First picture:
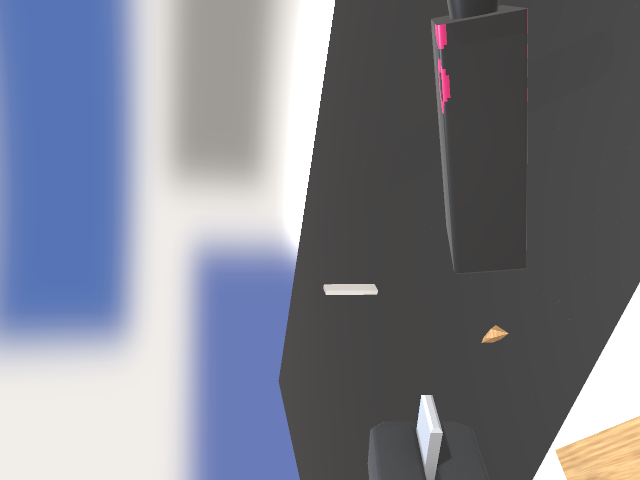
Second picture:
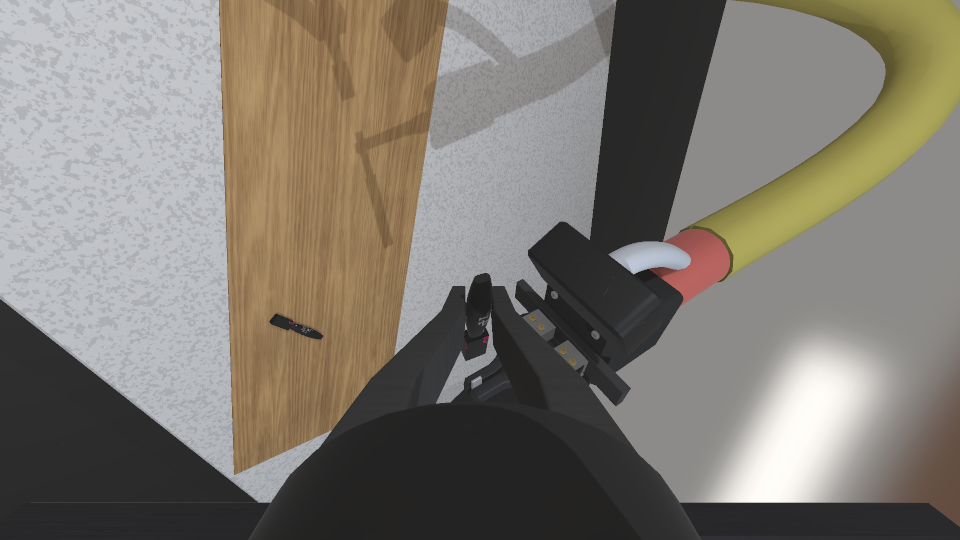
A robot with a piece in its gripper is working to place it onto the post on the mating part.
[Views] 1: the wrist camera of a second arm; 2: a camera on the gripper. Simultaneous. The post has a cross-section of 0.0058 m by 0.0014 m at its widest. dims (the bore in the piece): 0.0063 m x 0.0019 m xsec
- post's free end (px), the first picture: [431, 411]
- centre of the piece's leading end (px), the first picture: [482, 246]
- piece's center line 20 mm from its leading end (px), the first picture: [473, 29]
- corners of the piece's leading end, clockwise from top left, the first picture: [446, 226], [505, 220], [527, 271], [454, 276]
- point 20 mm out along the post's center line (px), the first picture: [453, 272]
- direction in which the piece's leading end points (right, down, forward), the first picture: [0.18, 0.89, 0.43]
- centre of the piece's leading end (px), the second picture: [473, 351]
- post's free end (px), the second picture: [476, 378]
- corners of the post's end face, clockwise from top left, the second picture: [470, 380], [480, 375], [481, 377], [472, 382]
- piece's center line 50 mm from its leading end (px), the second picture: [479, 301]
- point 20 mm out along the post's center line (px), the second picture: [475, 359]
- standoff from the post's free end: 23 mm
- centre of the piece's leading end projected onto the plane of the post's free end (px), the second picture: [474, 375]
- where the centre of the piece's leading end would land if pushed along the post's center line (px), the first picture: [451, 411]
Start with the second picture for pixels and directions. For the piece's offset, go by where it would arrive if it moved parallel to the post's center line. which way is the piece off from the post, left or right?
left
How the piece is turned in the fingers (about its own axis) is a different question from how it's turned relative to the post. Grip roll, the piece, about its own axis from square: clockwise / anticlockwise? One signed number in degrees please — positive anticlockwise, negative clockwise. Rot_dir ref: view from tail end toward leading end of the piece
+23
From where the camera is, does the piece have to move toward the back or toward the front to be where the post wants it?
front
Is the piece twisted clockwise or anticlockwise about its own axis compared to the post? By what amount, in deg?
clockwise, 9 degrees
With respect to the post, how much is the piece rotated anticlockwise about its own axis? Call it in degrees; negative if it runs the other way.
-9
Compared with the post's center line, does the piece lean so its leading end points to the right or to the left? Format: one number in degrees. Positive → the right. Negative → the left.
-3
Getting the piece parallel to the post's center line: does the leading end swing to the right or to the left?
right
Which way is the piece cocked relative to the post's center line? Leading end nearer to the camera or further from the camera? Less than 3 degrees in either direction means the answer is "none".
further
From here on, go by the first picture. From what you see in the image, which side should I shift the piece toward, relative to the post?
The left
